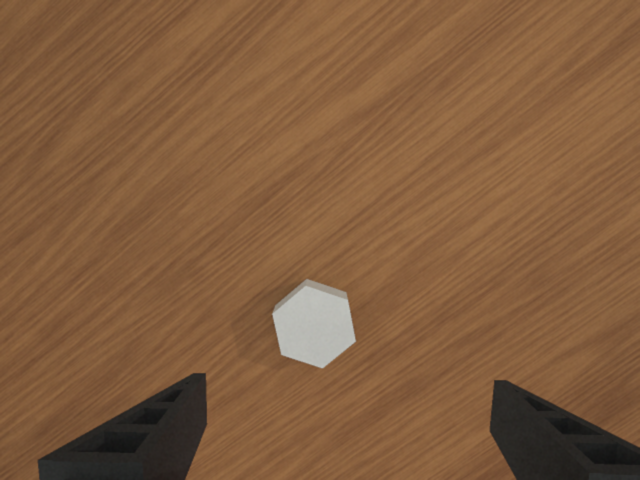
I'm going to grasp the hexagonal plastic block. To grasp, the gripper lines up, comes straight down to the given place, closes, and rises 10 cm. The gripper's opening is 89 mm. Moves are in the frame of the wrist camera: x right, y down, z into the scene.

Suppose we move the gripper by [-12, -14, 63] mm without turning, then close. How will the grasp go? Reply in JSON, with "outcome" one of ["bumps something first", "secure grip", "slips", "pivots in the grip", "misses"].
{"outcome": "secure grip"}

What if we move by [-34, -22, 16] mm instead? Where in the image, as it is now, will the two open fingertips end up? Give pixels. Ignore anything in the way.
[120, 319] and [375, 325]

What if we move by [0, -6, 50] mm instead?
[237, 341] and [444, 346]
